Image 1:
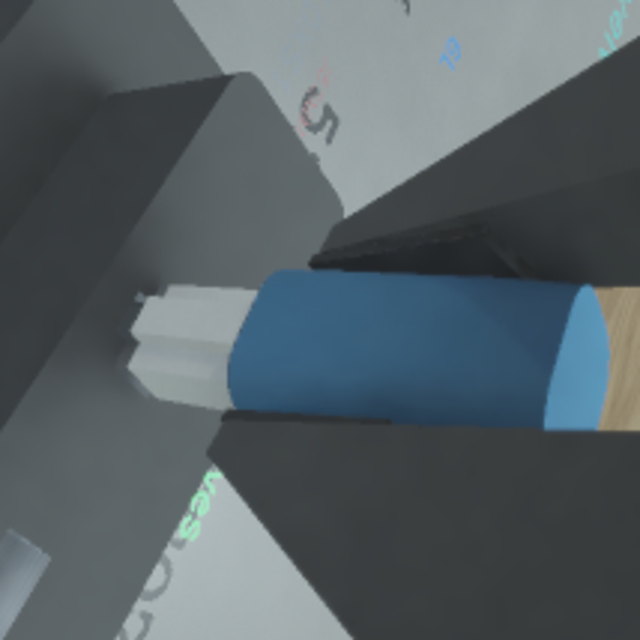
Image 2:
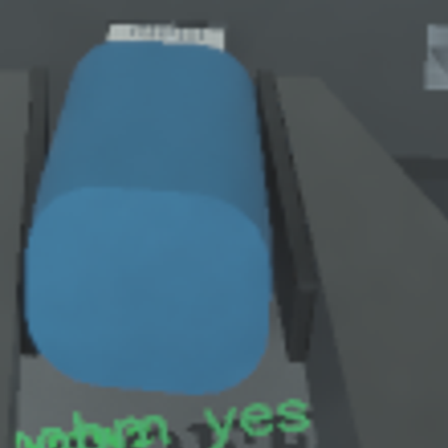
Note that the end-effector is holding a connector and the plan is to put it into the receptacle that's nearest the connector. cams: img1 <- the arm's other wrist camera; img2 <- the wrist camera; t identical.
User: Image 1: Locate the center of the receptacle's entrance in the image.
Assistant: (155, 339)
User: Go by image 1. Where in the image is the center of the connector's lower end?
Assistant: (161, 341)
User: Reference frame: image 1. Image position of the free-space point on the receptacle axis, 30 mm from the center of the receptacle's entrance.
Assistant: (379, 380)
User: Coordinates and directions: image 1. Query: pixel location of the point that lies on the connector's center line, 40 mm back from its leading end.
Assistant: (531, 386)
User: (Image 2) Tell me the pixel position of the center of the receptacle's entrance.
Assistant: (166, 53)
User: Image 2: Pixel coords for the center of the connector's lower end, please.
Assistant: (166, 57)
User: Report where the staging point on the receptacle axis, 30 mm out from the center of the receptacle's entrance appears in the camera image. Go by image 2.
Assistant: (192, 223)
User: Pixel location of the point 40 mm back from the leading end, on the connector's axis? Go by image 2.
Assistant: (149, 261)
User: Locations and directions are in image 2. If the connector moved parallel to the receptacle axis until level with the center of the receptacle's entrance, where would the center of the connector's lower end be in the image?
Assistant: (166, 53)
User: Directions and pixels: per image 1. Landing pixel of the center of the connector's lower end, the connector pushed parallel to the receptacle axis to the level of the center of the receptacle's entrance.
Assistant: (155, 340)
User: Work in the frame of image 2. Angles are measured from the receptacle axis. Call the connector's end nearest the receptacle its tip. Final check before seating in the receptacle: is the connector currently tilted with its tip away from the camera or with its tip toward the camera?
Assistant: It is tilted with its tip 6° away from the camera.
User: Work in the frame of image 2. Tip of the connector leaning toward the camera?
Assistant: No
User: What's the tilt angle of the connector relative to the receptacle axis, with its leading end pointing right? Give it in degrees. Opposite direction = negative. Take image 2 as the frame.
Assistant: +5
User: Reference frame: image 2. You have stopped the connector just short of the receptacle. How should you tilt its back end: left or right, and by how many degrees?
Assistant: Right, 5°
